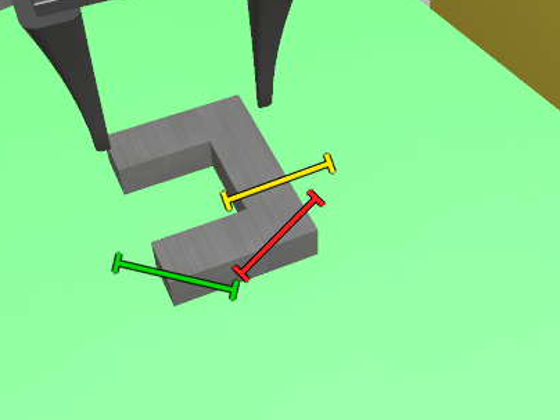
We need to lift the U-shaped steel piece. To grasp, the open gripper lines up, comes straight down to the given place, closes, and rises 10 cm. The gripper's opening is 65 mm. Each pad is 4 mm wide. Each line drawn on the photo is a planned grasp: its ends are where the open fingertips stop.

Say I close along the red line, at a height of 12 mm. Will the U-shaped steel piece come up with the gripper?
No
